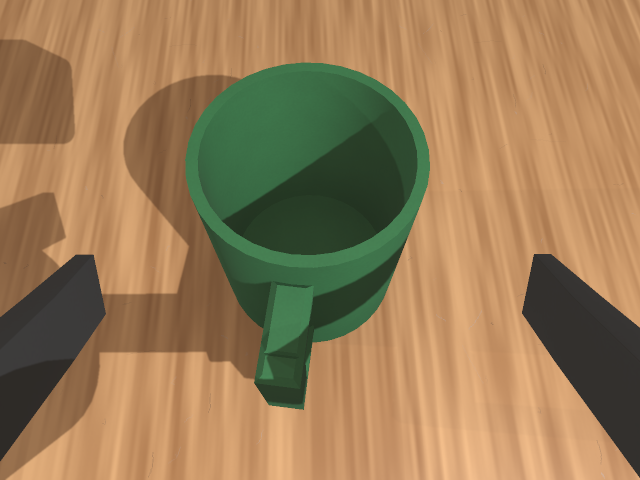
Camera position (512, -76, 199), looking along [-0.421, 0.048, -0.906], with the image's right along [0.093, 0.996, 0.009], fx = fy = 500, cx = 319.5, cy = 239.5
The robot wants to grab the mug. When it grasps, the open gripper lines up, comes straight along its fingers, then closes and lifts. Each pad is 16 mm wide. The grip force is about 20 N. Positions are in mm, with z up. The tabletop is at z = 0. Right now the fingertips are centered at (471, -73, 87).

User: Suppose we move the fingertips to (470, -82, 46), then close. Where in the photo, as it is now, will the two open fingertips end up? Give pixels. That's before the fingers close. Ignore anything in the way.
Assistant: (121, 328) and (445, 327)

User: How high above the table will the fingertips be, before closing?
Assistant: 46 mm

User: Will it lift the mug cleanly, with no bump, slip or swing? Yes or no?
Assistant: Yes

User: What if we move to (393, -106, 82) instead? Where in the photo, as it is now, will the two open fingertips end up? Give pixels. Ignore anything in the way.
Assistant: (18, 60) and (348, 61)

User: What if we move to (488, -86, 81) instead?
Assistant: (46, 368) and (481, 367)
